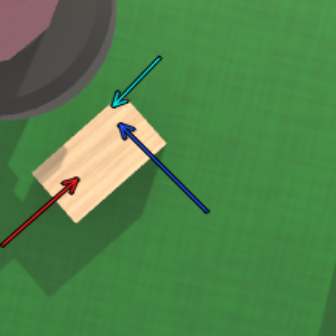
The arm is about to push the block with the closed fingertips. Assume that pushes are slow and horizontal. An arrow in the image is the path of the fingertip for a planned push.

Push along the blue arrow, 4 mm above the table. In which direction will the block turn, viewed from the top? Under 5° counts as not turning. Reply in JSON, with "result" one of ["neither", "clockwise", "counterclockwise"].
{"result": "counterclockwise"}
